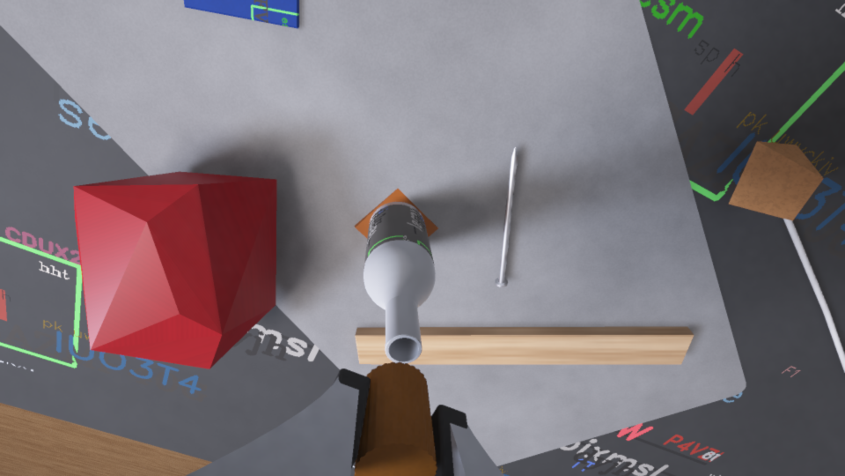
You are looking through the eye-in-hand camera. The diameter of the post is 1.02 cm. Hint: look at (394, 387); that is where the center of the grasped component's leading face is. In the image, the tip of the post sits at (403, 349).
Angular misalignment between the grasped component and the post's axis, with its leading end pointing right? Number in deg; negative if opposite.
0.3

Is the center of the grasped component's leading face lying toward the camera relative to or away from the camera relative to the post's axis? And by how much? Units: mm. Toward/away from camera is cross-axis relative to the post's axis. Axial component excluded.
Away, 2.4 mm

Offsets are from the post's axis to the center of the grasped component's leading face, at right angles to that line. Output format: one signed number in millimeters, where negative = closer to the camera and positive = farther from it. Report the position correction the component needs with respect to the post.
-2.4

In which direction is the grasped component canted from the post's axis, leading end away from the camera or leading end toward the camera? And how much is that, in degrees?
Away, 0.8 degrees

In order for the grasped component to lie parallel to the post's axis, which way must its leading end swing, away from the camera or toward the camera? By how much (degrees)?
Toward, 0.8 degrees

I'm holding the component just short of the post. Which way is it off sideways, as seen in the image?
Left.

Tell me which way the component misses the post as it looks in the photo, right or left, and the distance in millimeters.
Left, 2.7 millimeters

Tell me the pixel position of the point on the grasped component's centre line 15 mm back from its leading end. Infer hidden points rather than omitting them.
(395, 439)

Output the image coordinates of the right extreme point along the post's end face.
(422, 348)

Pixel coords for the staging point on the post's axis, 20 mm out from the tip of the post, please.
(406, 408)

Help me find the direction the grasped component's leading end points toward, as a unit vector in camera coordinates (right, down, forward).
[-0.07, -0.40, 0.91]

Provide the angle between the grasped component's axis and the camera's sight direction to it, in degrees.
44.5 degrees

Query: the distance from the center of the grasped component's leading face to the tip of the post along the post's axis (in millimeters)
11.1 mm

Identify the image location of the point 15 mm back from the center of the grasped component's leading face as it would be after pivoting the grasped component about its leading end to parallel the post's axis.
(396, 440)

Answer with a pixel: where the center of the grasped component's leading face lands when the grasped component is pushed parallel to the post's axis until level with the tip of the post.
(394, 357)

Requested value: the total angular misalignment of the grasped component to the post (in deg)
0.9 degrees
